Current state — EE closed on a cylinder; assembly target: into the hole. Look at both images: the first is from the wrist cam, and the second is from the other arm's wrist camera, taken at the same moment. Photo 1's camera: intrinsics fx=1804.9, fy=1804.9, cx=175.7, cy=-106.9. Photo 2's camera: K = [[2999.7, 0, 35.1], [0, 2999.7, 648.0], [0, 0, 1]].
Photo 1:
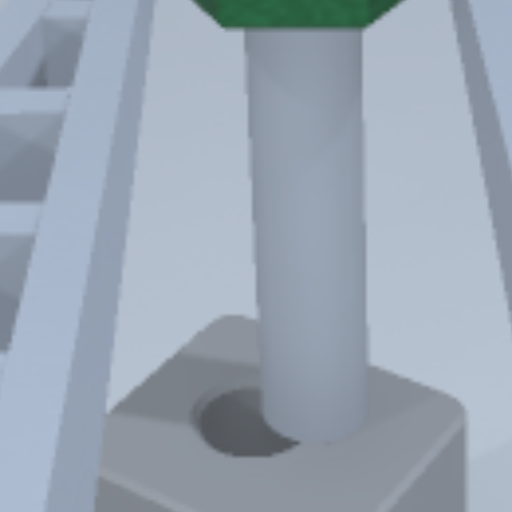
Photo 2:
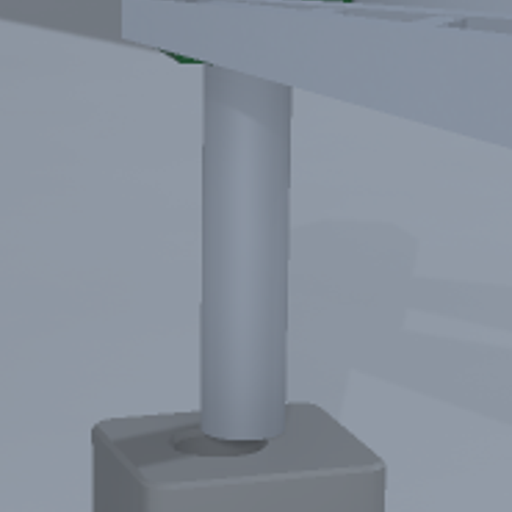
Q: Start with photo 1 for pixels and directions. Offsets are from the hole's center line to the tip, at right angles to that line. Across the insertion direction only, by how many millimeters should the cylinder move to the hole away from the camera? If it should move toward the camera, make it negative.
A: -1 mm
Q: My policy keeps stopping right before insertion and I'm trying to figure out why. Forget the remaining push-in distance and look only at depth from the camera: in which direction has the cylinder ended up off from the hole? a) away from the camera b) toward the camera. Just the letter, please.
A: a
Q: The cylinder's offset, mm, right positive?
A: 6 mm
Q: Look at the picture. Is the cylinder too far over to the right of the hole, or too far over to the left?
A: right
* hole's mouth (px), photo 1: (253, 416)
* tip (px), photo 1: (315, 407)
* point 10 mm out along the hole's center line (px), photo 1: (248, 325)
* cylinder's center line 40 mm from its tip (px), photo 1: (302, 20)
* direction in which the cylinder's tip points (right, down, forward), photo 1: [0.06, 0.92, 0.38]
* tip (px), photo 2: (242, 427)
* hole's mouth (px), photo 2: (217, 441)
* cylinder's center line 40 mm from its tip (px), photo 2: (247, 85)
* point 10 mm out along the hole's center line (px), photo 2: (218, 358)
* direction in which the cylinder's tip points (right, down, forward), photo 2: [0.01, 0.93, 0.36]
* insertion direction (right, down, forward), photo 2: [0.01, 0.93, 0.36]
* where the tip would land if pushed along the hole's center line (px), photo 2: (242, 429)
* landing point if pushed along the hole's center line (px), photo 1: (315, 408)
